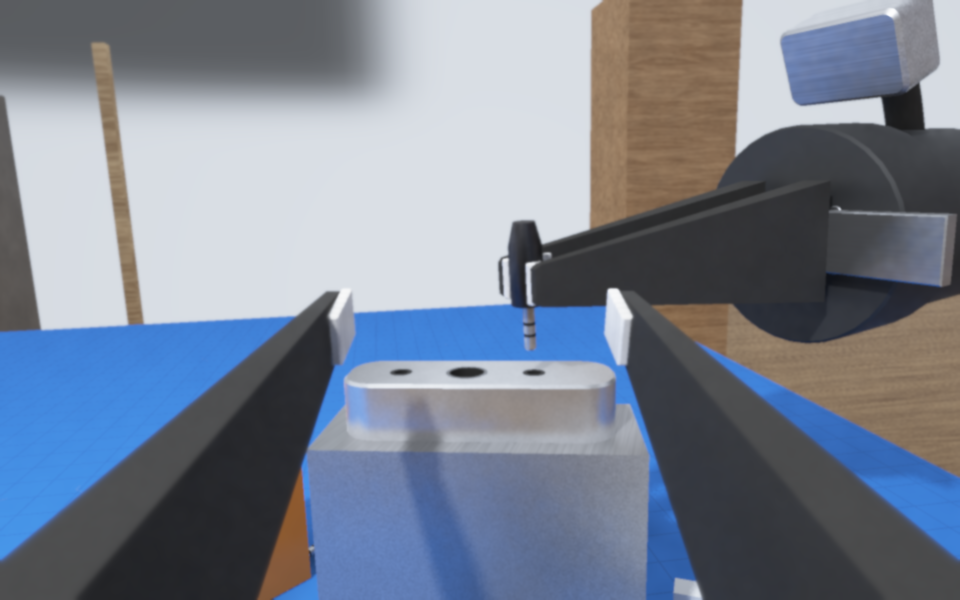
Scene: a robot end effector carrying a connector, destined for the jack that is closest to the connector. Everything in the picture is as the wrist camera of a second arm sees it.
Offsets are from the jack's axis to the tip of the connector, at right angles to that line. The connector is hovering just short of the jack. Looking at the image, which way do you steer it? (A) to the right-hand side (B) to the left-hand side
A

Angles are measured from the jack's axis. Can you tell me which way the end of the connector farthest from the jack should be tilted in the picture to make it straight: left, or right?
Right

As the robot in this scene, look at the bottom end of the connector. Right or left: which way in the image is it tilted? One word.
right

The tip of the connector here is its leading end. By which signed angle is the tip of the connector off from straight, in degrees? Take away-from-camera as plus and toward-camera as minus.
+4°

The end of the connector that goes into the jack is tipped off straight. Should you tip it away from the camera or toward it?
toward
